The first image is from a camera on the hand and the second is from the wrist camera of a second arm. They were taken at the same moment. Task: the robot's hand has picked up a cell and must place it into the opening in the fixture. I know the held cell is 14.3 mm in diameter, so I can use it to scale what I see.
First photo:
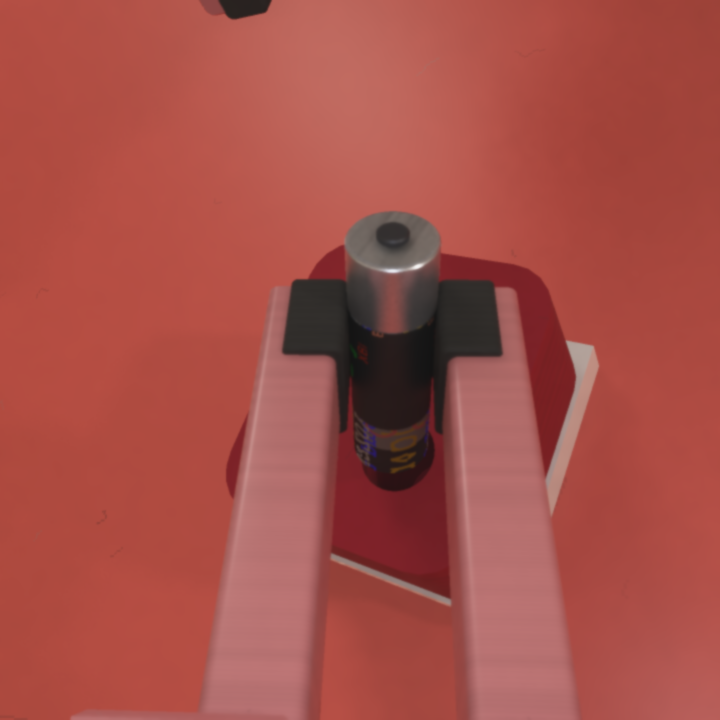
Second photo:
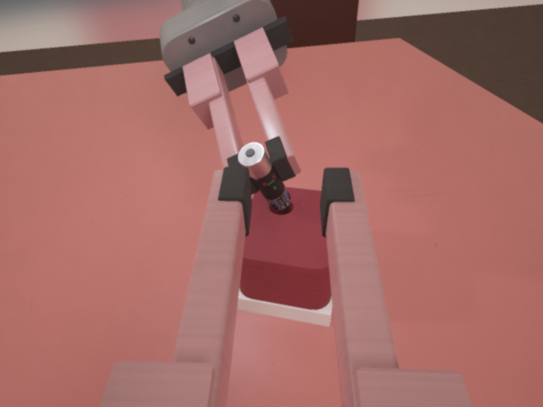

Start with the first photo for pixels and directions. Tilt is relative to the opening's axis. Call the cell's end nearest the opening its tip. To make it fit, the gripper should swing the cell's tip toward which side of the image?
Right
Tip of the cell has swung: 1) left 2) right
1
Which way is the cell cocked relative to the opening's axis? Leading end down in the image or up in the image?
down
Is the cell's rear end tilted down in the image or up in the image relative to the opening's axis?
up
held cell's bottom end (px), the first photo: (390, 443)
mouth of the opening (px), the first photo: (397, 453)
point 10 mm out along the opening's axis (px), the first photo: (380, 437)
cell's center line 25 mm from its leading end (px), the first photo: (391, 355)
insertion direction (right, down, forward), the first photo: [0.37, 0.41, 0.83]
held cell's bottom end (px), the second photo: (280, 200)
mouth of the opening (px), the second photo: (281, 206)
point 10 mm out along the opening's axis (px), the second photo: (280, 194)
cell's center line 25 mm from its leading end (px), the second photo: (266, 179)
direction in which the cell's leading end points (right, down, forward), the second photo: [0.32, 0.46, 0.83]
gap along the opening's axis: 5.7 mm
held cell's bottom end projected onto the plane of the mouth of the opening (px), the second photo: (280, 207)
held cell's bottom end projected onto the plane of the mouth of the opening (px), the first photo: (400, 453)
